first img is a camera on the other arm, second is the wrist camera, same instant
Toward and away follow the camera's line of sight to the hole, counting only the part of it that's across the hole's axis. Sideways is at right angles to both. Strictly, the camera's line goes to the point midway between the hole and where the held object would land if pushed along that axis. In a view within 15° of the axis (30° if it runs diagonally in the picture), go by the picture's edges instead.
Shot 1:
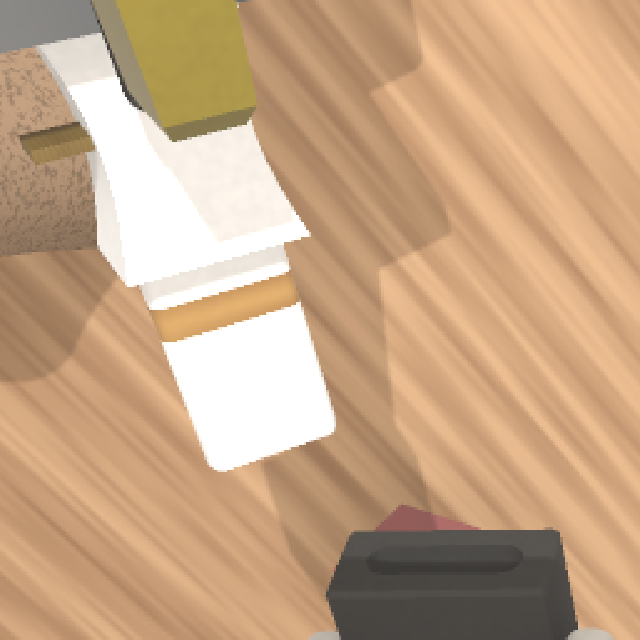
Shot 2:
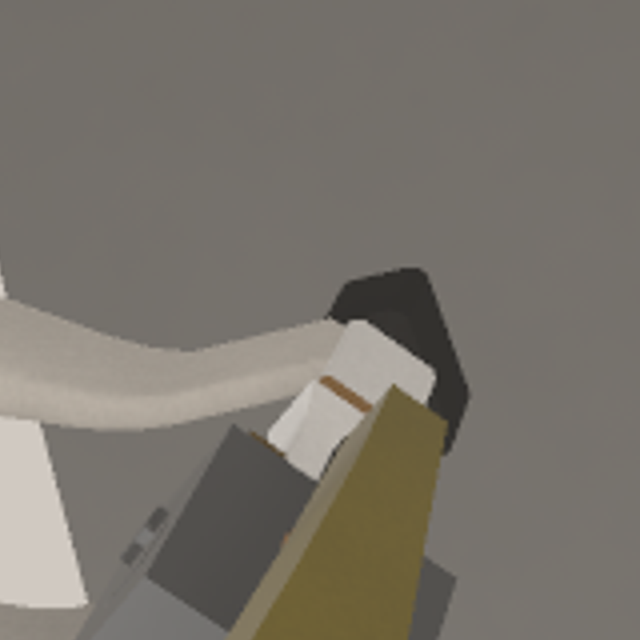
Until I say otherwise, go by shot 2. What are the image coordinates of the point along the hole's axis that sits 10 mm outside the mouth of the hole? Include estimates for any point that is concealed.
(314, 549)
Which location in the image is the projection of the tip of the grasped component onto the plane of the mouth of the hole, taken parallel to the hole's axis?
(397, 339)
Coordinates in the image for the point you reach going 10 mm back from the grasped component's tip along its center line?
(368, 403)
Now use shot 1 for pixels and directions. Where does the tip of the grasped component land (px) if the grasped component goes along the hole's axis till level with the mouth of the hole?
(283, 471)
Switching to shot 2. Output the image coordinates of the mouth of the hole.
(339, 491)
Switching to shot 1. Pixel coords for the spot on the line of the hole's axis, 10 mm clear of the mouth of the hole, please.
(415, 447)
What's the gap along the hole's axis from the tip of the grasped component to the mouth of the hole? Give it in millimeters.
2.4 mm
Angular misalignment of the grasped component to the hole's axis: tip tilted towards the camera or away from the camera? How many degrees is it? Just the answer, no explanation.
0 degrees
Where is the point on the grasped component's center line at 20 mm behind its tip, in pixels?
(193, 207)
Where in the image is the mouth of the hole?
(444, 559)
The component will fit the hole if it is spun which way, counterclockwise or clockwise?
clockwise
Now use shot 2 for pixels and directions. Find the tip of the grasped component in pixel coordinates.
(392, 350)
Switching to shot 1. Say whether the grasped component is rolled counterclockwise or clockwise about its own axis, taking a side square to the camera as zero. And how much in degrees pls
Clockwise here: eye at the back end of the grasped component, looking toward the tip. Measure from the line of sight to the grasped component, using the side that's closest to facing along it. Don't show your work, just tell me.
counterclockwise, 10 degrees
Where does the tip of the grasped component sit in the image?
(274, 447)
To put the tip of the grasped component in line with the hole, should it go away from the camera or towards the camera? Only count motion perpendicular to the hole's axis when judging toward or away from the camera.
towards
